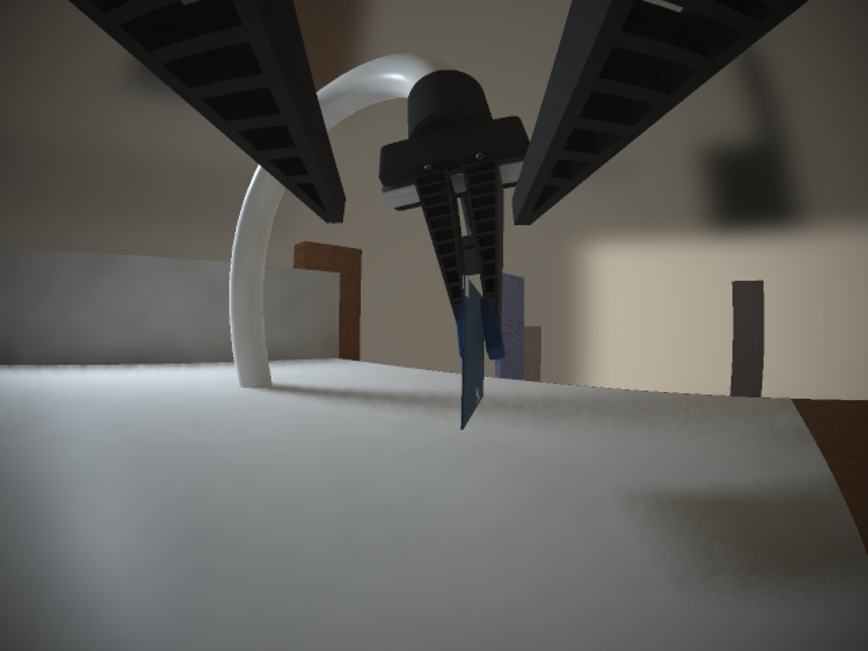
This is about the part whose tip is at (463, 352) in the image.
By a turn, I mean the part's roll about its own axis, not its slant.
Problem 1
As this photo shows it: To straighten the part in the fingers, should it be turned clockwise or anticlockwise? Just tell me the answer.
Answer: Anticlockwise
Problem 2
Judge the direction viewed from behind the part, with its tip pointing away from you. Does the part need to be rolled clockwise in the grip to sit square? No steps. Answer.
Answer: Yes
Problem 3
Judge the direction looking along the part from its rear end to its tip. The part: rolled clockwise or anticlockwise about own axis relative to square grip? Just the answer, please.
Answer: Anticlockwise
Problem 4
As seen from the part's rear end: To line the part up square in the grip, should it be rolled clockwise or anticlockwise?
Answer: Clockwise
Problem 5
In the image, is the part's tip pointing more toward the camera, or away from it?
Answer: Toward
